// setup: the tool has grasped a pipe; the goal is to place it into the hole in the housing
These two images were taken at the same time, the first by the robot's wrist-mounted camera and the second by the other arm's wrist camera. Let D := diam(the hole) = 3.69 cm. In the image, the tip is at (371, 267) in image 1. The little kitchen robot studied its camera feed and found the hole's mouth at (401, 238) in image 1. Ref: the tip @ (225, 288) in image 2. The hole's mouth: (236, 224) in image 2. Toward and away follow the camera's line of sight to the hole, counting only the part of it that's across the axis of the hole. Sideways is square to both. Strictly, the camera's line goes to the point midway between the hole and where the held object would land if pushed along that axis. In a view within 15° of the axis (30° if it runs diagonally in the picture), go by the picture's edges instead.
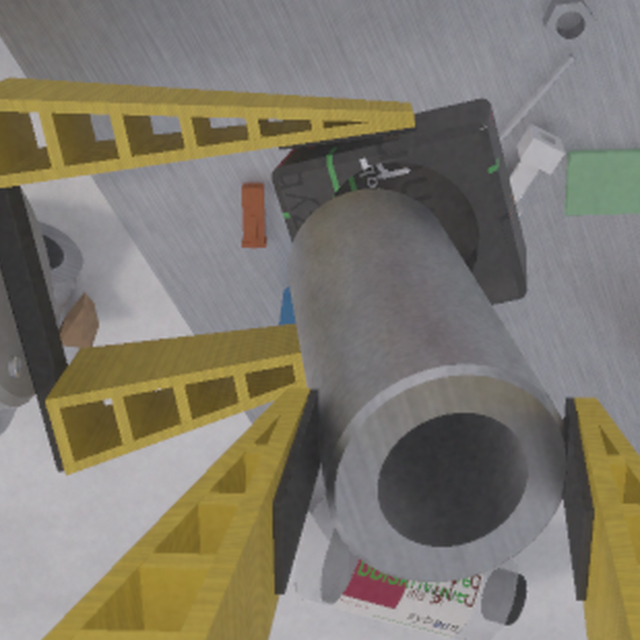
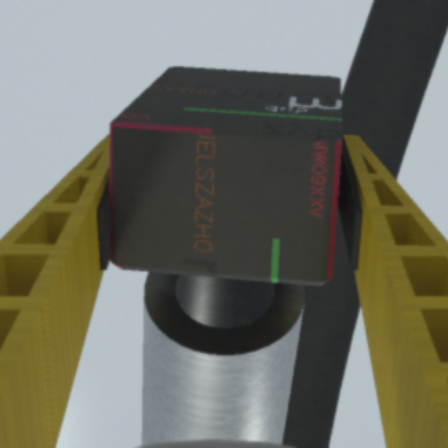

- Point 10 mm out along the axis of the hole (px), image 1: (396, 252)
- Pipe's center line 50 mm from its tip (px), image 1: (408, 363)
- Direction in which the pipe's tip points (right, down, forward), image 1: [-0.27, -0.34, 0.90]
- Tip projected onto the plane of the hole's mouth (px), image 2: (227, 235)
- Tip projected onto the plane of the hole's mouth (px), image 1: (379, 248)
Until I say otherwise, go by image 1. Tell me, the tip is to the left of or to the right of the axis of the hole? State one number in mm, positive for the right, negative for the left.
-4.0
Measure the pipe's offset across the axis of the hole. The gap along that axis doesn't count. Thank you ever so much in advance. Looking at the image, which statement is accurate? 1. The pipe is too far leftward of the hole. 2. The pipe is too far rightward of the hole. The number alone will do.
1
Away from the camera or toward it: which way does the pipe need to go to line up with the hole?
toward
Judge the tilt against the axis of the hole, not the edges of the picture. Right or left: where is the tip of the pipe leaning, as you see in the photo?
left
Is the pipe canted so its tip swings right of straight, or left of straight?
Left
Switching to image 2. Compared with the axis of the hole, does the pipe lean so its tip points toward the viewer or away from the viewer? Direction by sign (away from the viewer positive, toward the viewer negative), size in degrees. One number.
-15
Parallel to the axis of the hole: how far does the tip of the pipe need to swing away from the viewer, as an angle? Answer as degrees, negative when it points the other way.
+15
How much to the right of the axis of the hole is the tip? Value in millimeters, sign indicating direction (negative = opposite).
-1.9
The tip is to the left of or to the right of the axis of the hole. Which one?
Left
